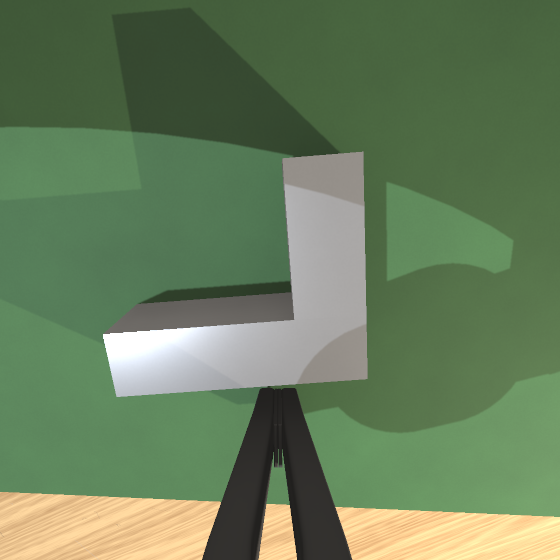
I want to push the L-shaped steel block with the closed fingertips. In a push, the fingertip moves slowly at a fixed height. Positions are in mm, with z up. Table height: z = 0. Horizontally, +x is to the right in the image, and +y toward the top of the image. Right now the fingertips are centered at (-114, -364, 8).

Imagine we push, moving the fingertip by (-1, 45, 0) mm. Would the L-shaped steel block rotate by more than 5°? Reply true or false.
false
